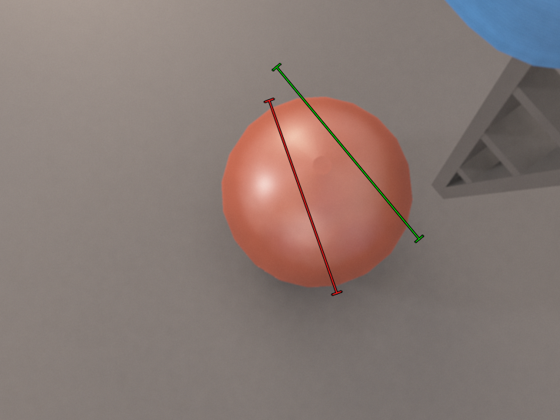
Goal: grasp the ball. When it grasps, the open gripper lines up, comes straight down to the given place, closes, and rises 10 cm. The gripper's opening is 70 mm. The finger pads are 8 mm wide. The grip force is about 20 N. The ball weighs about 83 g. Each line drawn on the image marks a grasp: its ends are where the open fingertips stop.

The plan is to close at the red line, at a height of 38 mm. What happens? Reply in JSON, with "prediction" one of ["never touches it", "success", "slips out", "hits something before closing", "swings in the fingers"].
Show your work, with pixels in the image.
Open fingertips: (269, 100) and (336, 293)
Way in: clear.
The fingers overlap it by 26 mm from their tips.
Width at the pads: 62 mm
Once gripped, the pads press on it about 10° from head-on.
Weight: about 83 g
Center of mass: (316, 192), 6 mm horizontally from the middle of where it's gripped
The pads can hold that.
Answer: {"prediction": "success"}
